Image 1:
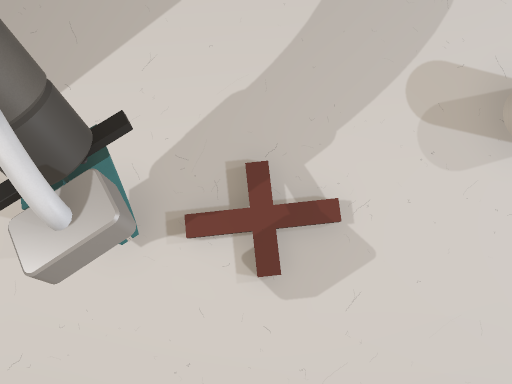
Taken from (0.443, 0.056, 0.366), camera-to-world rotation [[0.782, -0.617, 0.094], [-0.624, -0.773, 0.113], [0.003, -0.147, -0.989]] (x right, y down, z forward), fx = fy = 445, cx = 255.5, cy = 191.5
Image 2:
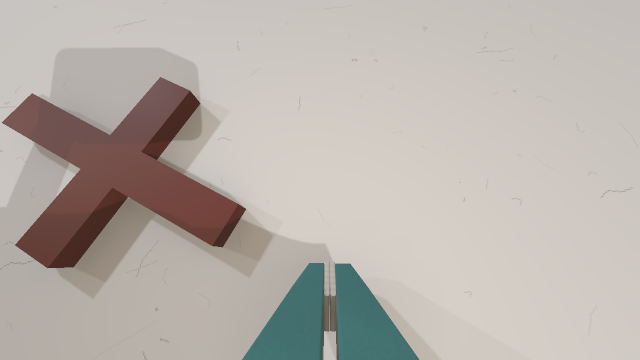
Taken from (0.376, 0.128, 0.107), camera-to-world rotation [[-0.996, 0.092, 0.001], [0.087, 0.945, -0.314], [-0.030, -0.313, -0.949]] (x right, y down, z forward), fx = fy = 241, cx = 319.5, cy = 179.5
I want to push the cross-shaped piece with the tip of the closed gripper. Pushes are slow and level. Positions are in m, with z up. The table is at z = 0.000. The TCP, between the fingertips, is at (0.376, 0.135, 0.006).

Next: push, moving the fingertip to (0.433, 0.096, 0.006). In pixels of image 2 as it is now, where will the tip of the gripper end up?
(191, 195)

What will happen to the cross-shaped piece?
It slides along with almost no turn.

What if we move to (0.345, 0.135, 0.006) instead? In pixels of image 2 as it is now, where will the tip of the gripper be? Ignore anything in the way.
(408, 271)

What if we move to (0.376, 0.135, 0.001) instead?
(329, 277)

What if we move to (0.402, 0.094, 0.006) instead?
(261, 184)

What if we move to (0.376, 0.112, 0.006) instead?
(323, 220)
